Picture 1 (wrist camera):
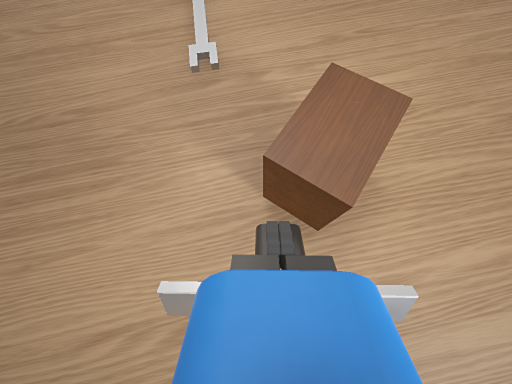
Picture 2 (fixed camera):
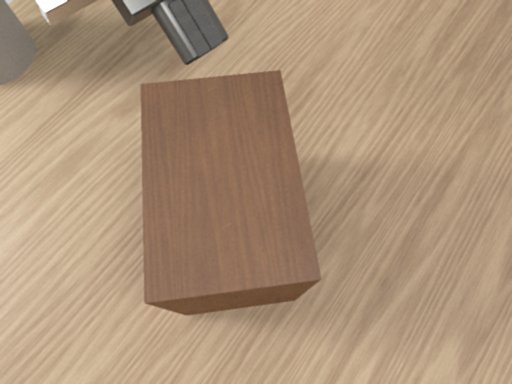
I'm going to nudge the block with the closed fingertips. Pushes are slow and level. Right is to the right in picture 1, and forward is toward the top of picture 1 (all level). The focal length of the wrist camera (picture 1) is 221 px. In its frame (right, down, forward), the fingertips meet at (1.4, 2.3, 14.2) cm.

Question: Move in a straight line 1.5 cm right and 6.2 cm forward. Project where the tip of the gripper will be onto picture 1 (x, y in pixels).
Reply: (295, 144)

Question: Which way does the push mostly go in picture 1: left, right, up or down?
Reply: up

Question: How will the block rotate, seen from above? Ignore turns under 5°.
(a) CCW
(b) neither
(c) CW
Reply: c
